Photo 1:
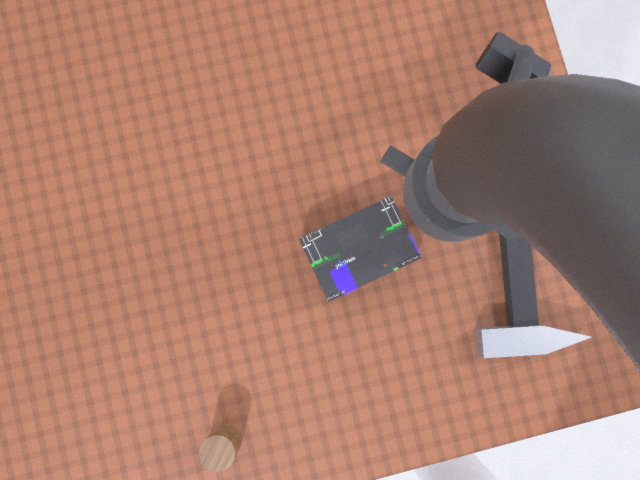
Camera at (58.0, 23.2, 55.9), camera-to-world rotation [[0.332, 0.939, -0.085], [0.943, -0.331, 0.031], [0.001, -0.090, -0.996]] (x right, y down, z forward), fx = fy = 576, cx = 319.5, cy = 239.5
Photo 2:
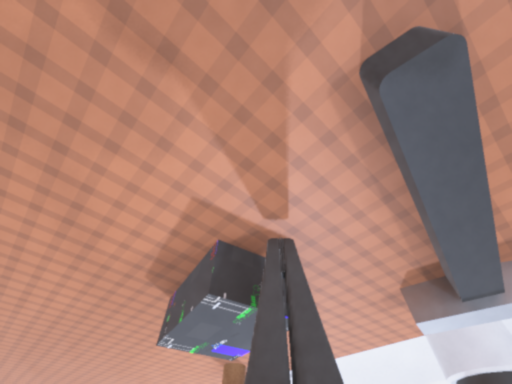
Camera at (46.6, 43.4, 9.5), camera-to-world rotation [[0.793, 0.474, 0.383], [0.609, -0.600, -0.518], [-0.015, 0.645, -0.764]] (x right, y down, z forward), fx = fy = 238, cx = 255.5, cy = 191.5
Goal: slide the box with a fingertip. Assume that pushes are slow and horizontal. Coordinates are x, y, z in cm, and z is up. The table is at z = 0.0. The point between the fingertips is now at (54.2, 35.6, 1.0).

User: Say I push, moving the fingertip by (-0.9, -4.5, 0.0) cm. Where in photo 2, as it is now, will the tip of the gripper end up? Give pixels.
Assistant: (223, 269)

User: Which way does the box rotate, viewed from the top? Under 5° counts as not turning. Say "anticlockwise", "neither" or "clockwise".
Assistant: anticlockwise
